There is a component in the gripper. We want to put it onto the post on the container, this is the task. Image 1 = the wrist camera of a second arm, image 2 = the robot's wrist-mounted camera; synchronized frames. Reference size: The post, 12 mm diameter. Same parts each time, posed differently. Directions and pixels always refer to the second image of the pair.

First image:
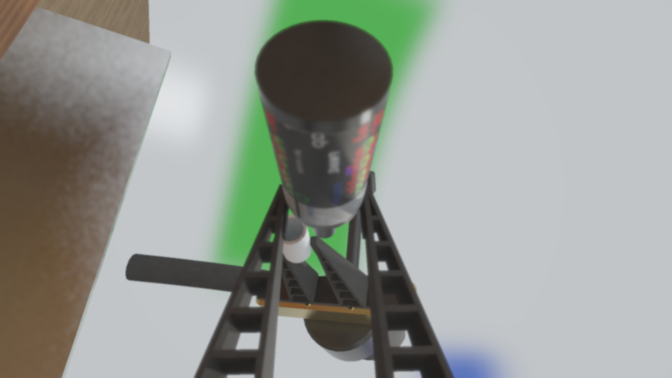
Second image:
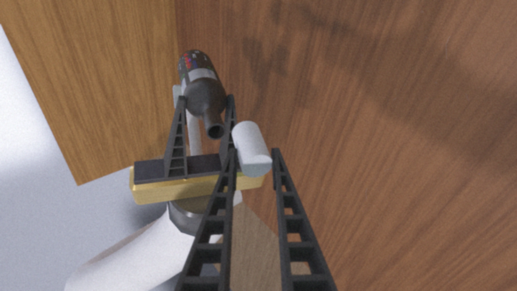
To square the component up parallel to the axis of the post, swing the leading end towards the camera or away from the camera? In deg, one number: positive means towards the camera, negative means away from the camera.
-2.9
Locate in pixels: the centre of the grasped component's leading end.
(245, 131)

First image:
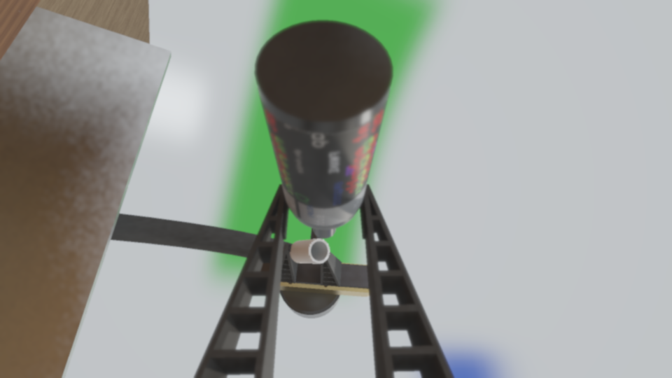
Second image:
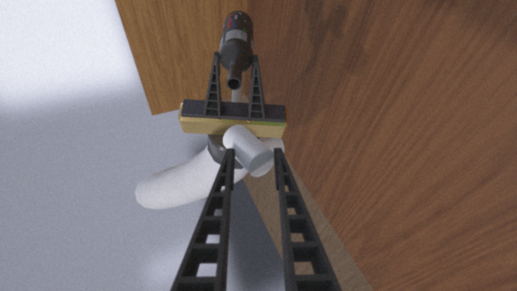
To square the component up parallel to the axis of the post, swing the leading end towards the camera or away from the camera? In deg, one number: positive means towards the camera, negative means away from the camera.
+15.6
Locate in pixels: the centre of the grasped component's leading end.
(235, 136)
